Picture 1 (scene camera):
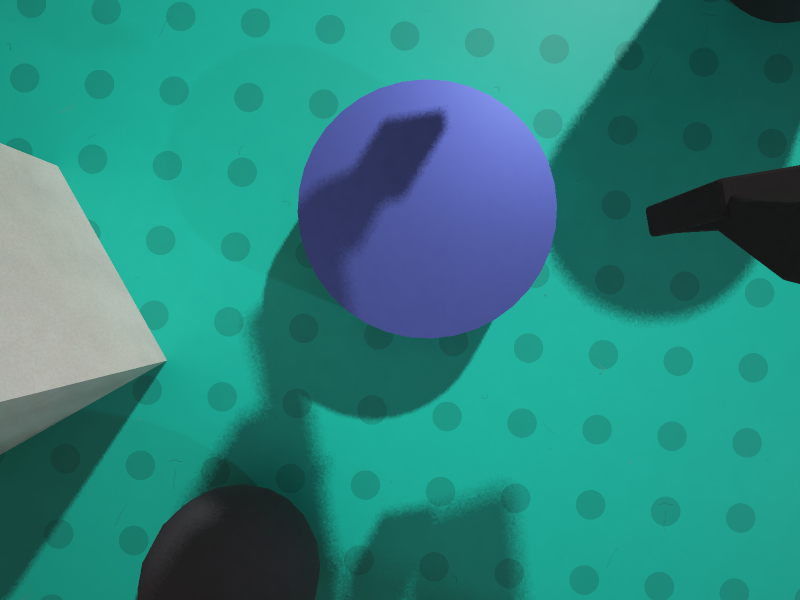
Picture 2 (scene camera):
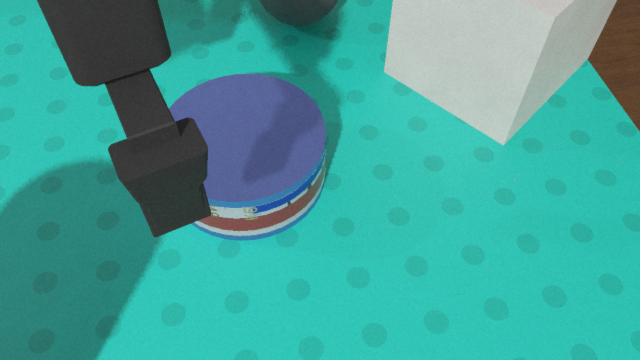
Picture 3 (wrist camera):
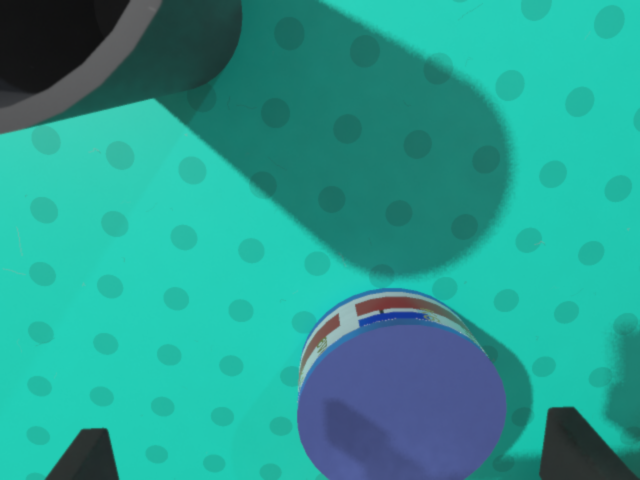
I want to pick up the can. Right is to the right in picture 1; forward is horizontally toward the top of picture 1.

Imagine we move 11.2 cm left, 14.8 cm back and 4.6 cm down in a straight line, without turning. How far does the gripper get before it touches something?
All the way
